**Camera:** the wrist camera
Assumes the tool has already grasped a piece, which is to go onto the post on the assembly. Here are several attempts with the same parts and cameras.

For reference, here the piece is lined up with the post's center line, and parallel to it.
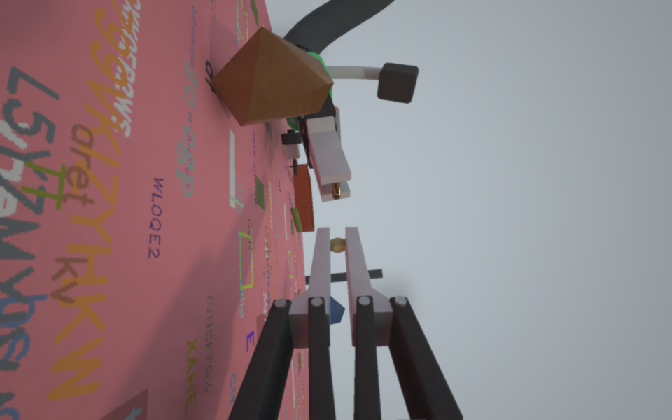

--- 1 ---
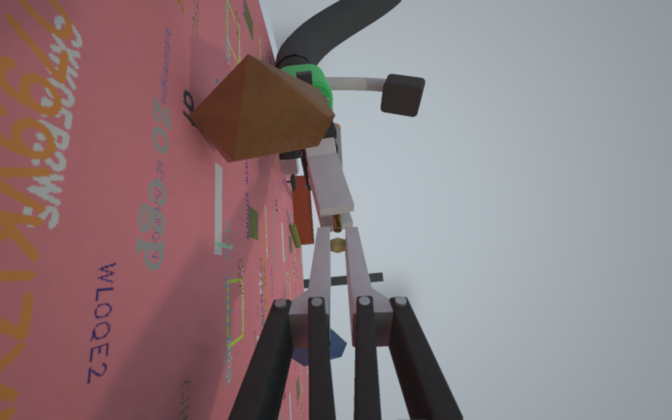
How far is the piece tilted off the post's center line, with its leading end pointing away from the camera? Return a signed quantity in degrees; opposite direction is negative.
0

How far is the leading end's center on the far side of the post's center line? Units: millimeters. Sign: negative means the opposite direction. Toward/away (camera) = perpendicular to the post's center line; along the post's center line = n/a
0

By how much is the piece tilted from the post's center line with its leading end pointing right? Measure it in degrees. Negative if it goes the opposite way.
0

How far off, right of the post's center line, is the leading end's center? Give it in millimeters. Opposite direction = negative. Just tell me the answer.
0

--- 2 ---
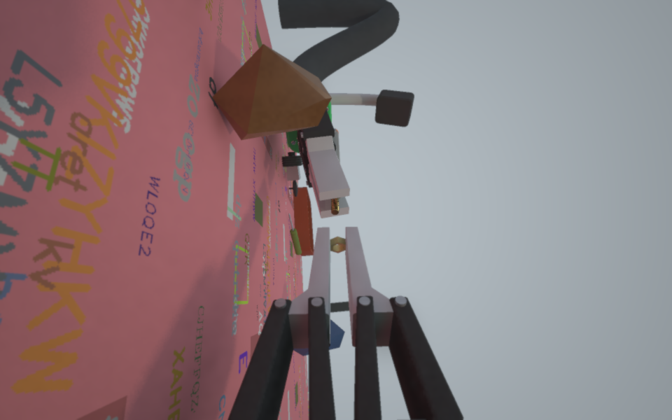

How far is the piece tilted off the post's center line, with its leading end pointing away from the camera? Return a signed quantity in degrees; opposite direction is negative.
0

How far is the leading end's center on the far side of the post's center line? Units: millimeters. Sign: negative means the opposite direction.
-4

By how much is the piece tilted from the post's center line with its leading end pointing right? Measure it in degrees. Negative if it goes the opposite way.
-2

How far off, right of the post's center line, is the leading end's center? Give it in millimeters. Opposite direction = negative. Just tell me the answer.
1

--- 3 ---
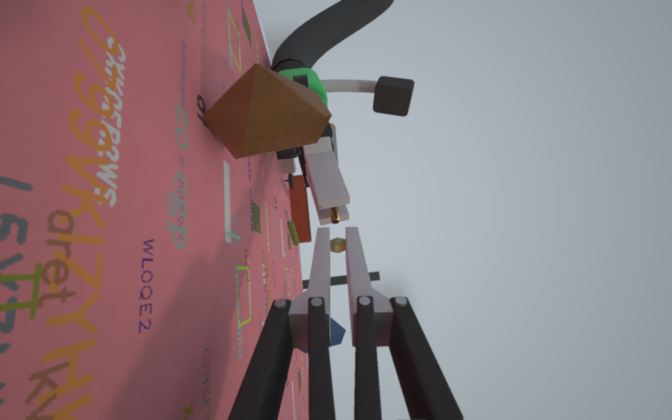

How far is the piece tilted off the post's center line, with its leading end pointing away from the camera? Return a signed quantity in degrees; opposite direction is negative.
0

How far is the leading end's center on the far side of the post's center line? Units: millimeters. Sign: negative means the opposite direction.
-8

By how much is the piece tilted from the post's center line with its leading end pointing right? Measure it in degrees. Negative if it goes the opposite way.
-2

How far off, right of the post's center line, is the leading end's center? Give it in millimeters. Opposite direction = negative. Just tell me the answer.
1
